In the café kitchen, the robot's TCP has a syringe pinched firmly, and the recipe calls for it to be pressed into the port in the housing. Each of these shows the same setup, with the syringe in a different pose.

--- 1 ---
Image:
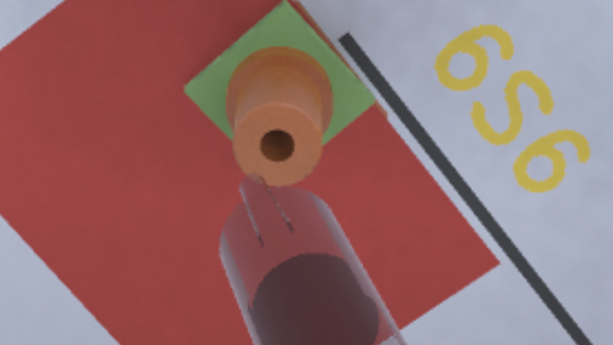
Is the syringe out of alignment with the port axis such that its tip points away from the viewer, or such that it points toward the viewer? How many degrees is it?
0.9° away
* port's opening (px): x=277, y=145

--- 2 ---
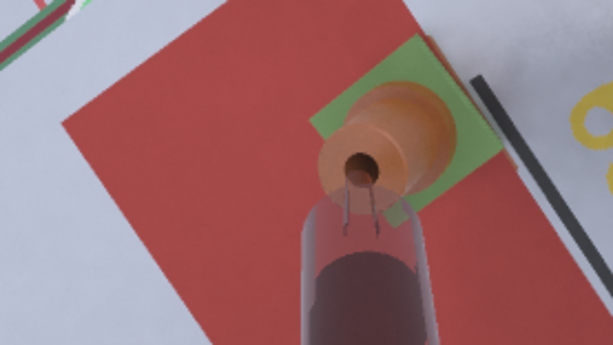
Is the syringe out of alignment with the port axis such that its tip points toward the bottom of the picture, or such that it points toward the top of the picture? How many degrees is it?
6.6° up
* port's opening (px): x=361, y=170

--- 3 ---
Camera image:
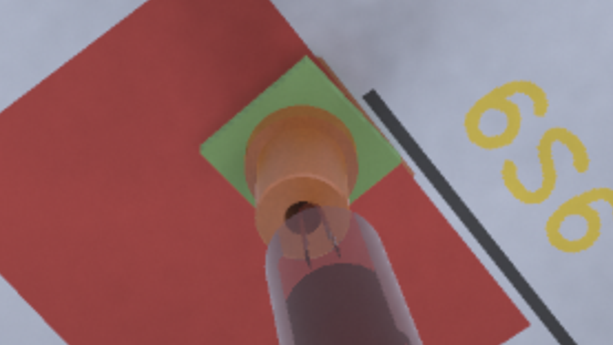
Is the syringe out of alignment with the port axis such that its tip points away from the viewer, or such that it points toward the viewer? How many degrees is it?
6.0° away
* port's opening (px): x=302, y=218

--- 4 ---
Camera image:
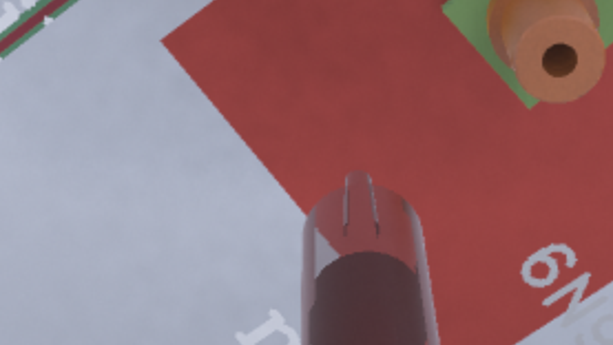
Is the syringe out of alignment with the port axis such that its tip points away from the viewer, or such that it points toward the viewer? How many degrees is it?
0.0°
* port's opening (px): x=559, y=60

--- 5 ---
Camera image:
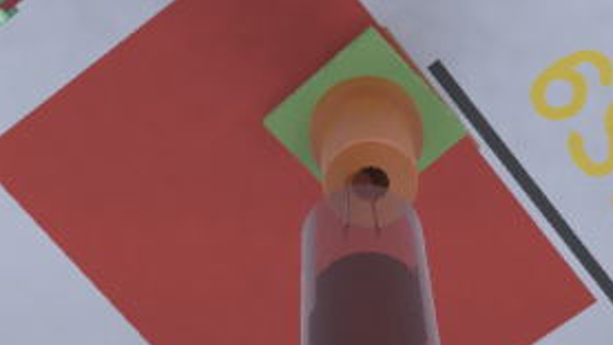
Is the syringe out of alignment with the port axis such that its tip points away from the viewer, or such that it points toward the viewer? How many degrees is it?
0.0°
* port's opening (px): x=370, y=183

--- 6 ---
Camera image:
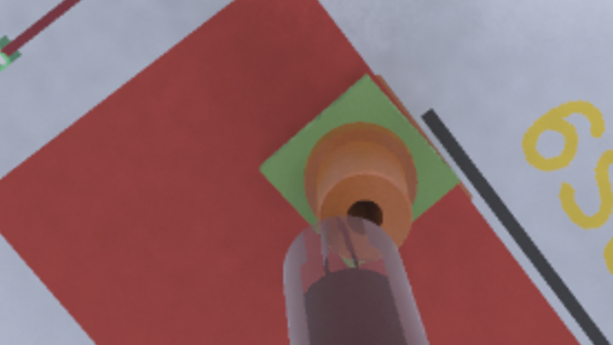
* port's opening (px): x=364, y=217

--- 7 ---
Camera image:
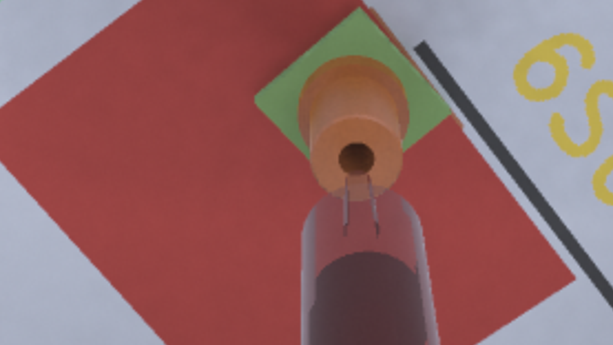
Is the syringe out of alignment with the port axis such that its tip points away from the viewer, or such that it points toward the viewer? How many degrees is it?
0.0°
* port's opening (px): x=356, y=159

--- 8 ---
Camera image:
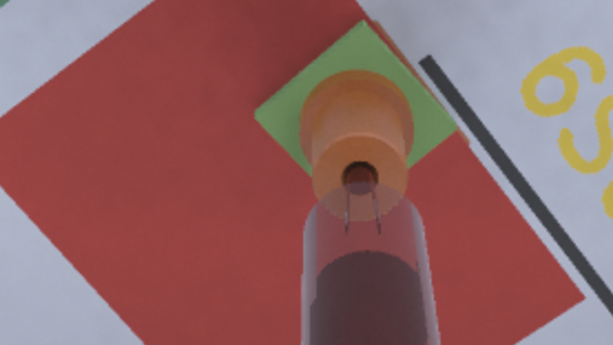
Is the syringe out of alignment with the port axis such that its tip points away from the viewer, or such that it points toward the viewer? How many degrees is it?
0.3° toward
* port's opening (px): x=359, y=178
